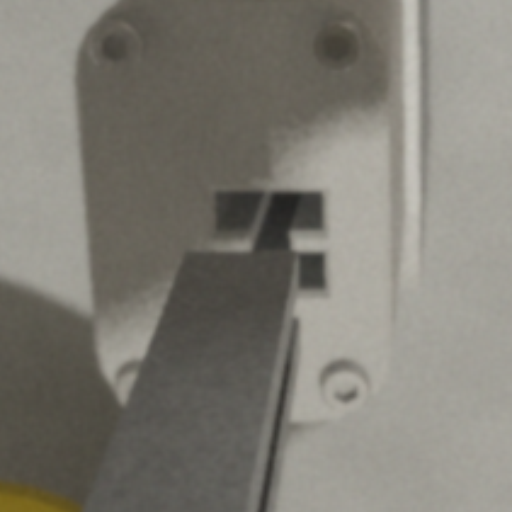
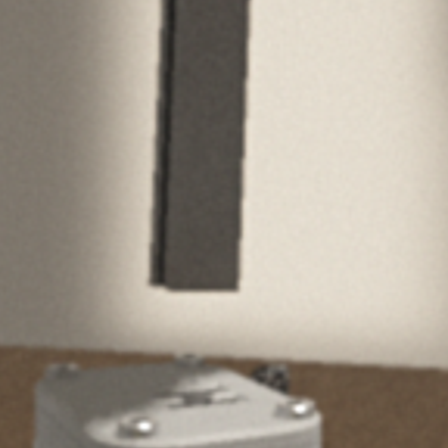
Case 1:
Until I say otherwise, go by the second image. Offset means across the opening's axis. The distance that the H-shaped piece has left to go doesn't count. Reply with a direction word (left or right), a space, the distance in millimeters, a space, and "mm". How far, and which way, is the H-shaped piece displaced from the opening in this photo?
left 0.6 mm
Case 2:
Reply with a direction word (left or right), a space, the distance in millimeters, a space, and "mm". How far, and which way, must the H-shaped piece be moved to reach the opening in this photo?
right 0.6 mm
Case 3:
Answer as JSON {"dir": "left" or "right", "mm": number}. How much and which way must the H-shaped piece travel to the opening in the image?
{"dir": "right", "mm": 0.6}
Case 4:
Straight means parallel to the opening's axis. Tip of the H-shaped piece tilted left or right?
Left
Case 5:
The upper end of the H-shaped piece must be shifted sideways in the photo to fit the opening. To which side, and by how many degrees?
Left, 2°
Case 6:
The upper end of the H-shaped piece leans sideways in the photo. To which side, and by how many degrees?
Right, 2°
